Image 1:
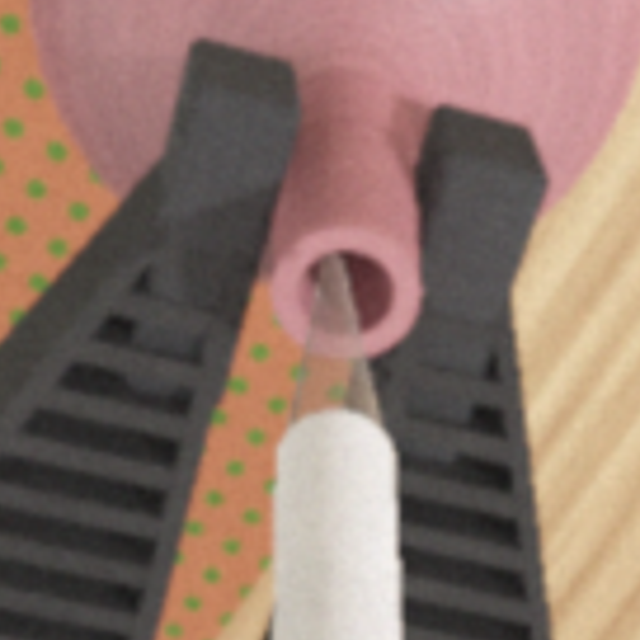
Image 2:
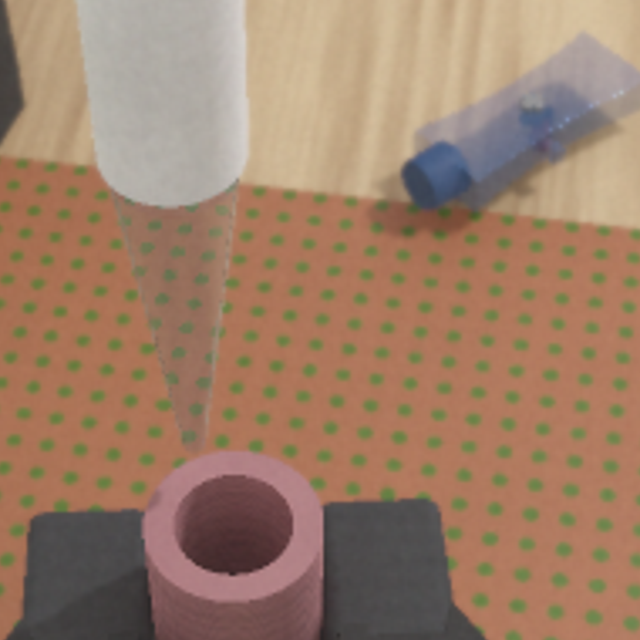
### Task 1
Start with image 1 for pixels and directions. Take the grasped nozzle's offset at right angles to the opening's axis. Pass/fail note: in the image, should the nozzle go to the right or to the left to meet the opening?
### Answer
To the right
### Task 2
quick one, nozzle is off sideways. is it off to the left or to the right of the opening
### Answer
to the left
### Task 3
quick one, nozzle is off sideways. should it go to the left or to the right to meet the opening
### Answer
to the right
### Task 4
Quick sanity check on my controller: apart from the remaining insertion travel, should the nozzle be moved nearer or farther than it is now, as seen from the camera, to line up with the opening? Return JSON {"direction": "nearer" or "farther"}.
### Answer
{"direction": "farther"}
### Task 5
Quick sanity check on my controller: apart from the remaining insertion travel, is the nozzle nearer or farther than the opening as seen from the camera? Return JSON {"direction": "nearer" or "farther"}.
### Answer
{"direction": "nearer"}
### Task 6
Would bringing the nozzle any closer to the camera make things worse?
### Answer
Yes
